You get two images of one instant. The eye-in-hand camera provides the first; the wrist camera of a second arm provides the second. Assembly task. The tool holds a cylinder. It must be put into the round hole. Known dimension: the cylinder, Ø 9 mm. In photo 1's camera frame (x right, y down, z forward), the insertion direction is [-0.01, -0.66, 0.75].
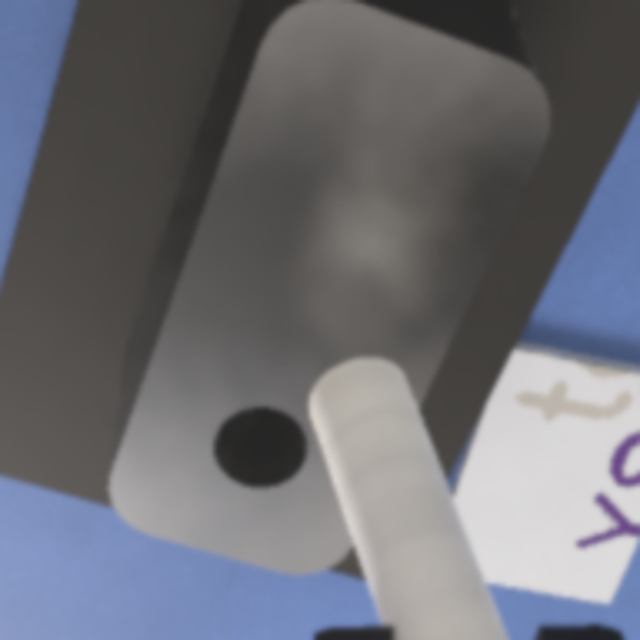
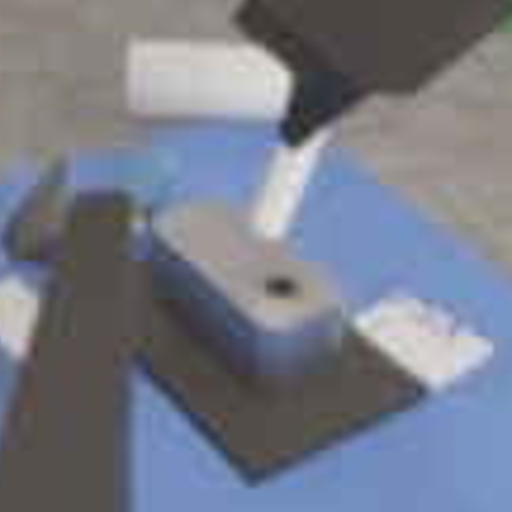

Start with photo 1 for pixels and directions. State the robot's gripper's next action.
Swing the cylinder's back end 11.0° to the left and 12.7° toward the viewer, pivoting on its tip. Shift the cylinder 9 mm to the left and 10 mm away from the viewer. Then guide it straight in.

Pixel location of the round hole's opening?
(260, 448)

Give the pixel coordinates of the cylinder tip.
(358, 396)

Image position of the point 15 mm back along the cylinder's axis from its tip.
(401, 516)

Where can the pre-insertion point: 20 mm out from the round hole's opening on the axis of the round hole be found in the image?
(262, 570)

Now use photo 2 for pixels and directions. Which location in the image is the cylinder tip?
(266, 226)

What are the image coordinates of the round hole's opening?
(281, 287)

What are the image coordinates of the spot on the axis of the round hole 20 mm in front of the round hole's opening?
(287, 218)

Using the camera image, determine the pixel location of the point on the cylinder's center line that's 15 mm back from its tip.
(287, 175)

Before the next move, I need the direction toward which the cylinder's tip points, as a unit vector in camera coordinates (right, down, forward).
[-0.32, 0.80, 0.51]

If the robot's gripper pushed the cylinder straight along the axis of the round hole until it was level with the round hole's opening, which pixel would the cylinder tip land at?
(263, 254)

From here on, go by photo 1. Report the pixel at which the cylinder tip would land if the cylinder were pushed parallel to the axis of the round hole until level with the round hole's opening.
(353, 348)

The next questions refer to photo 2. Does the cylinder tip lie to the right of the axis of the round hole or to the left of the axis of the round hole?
Left

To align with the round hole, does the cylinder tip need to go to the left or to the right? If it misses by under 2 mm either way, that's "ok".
Right
